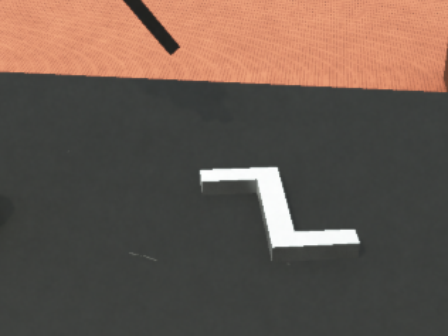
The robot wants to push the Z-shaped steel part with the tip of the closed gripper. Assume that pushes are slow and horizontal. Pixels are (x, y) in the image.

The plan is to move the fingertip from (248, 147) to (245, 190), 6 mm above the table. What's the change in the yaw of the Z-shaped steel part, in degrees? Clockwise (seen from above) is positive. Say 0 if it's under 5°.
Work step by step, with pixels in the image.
In the image, it goes mostly down.
The center of mass is at (274, 211).
The push's line passes left of the center of mass.
Pushing down, left of the center of mass, turns it counterclockwise.
Answer: -14
